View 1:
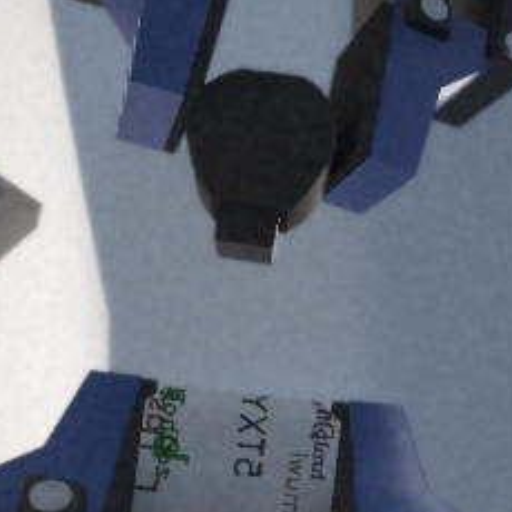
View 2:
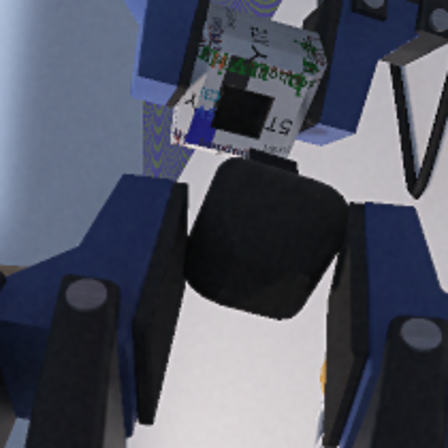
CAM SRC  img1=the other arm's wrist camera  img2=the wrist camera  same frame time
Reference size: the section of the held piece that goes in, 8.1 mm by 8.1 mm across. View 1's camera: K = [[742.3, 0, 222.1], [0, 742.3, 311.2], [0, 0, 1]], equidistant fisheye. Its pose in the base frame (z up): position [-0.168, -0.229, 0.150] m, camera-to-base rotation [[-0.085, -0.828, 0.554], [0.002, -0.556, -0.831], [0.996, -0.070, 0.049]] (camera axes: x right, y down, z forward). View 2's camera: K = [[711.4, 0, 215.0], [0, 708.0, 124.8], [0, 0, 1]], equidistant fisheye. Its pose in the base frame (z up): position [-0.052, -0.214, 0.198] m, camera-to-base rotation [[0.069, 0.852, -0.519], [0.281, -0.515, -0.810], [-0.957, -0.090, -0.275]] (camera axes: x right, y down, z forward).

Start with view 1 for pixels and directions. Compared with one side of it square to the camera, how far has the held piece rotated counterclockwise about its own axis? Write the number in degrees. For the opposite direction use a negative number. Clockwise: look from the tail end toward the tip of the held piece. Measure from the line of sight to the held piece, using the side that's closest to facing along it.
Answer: -4

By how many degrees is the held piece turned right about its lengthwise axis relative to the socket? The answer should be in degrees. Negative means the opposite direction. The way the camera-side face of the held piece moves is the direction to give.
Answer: -2

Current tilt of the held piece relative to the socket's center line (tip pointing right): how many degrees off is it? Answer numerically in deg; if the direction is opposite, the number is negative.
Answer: -3

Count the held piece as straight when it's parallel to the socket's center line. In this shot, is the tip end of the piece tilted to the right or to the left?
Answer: It's tilted to the left.

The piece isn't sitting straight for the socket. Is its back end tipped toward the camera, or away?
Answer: Away

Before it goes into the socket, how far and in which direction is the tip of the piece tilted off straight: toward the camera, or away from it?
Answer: 4° toward the camera

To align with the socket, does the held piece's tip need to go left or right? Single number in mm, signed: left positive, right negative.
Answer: -3.0

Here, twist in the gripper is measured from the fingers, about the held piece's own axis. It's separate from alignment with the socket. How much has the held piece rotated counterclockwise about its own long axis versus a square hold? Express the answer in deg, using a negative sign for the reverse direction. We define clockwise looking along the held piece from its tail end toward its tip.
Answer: -16
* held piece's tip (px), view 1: [244, 252]
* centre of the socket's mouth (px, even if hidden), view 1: [249, 397]
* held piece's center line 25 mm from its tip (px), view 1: [270, 95]
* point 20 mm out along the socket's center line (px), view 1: [266, 253]
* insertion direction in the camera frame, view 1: [-0.12, 0.98, -0.15]
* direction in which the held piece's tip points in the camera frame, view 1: [-0.17, 0.96, -0.21]
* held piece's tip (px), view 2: [265, 172]
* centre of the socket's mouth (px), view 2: [242, 112]
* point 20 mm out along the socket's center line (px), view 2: [245, 174]
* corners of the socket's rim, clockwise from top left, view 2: [226, 85], [273, 98], [257, 138], [211, 126]
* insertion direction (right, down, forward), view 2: [0.01, -0.52, 0.85]
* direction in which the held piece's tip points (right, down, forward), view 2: [0.07, -0.56, 0.83]
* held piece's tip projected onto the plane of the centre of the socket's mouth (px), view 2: [259, 111]
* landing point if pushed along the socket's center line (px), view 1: [227, 394]

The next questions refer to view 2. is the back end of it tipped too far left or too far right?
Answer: left

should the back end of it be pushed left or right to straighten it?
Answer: right
